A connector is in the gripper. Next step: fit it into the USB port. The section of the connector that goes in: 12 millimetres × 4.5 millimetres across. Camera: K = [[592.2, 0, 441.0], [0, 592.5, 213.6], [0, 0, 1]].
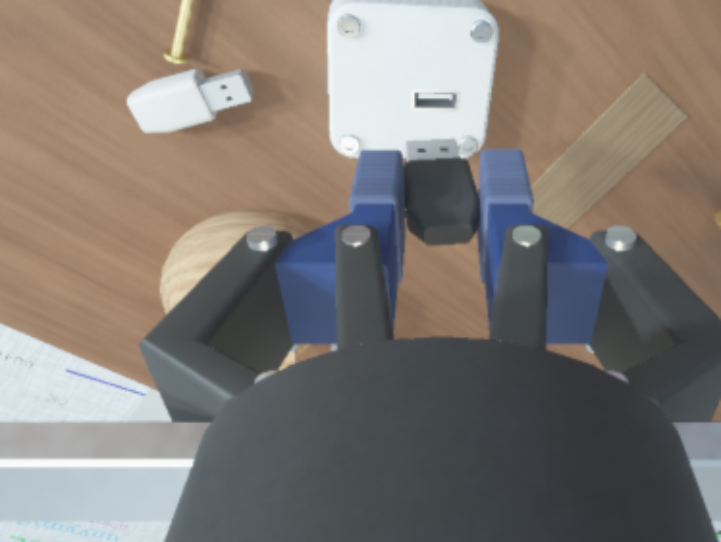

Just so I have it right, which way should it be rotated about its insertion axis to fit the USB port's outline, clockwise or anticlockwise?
Clockwise

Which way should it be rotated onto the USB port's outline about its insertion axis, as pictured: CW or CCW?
CW

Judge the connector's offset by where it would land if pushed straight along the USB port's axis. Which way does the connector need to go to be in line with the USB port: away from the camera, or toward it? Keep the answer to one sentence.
It needs to go away from the camera.

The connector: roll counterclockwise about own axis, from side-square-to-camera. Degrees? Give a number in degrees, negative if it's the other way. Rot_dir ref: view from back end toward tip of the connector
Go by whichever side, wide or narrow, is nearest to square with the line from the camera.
-9

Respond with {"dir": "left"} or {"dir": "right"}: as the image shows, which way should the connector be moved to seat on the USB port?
{"dir": "right"}
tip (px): [430, 147]
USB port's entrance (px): [435, 100]
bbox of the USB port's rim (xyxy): [413, 92, 457, 108]
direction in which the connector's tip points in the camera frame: [-0.11, -0.56, 0.82]
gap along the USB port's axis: 30.8 mm
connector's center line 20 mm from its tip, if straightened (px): [441, 191]
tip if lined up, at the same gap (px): [451, 151]
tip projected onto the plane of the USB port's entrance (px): [417, 96]
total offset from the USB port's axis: 5.3 mm
